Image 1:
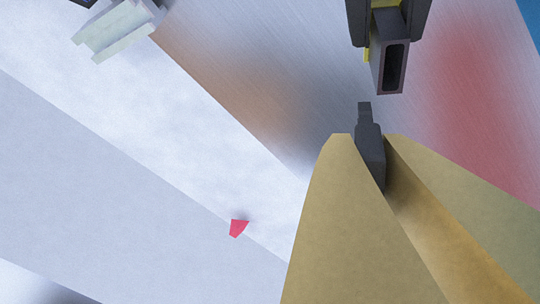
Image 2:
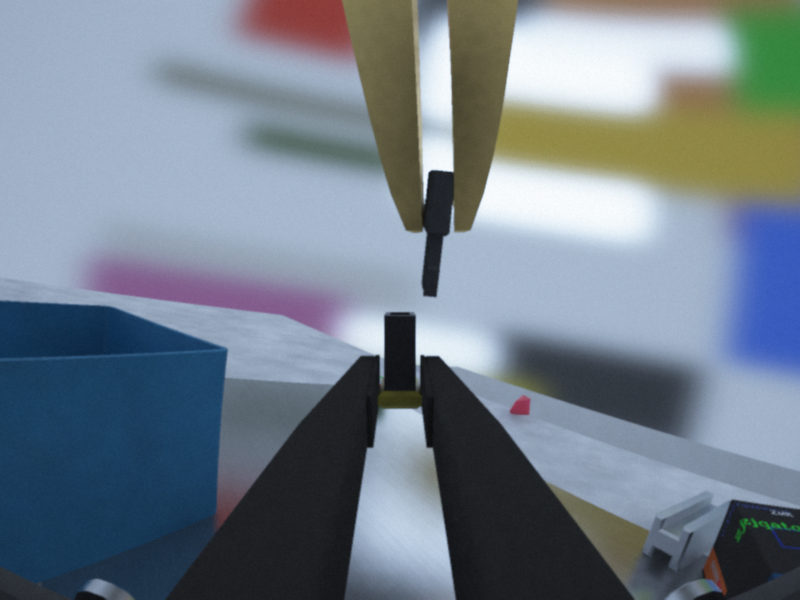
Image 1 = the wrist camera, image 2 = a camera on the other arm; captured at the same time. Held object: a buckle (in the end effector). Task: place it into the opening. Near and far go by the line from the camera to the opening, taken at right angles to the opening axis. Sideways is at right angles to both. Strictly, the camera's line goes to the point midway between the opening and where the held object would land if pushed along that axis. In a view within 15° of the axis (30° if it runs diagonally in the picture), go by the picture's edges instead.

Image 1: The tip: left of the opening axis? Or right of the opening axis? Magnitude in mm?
Left, 12.7 mm
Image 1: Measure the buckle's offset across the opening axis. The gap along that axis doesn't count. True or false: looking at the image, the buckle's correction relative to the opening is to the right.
True
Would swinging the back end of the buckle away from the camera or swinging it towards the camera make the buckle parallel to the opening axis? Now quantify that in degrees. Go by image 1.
Away, 16.8 deg
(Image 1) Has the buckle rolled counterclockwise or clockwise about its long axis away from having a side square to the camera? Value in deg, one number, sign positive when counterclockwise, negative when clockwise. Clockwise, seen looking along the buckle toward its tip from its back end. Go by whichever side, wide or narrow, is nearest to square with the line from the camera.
-5.8
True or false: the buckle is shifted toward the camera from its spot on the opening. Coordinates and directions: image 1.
False
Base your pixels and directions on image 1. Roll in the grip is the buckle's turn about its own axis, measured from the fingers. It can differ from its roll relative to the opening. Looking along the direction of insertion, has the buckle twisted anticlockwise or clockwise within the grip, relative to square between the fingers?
anticlockwise
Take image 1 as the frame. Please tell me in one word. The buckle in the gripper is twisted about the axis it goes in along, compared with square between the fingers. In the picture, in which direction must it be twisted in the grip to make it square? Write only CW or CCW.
CW
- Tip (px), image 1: (363, 121)
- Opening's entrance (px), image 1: (392, 68)
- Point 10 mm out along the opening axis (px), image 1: (398, 88)
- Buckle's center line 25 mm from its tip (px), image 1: (367, 163)
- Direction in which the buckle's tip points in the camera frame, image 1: [0.16, -0.54, 0.83]
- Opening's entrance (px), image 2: (399, 313)
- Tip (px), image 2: (428, 290)
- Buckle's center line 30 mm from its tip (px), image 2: (438, 196)
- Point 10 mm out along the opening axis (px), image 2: (399, 278)
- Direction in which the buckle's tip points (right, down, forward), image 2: [-0.09, 0.95, 0.29]
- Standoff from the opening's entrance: 6.7 mm
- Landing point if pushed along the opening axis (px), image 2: (428, 311)
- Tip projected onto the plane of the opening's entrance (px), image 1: (361, 108)
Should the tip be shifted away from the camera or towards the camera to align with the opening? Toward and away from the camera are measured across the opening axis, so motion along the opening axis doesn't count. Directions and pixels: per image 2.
Towards
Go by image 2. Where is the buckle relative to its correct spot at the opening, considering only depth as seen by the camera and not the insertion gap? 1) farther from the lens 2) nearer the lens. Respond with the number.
1
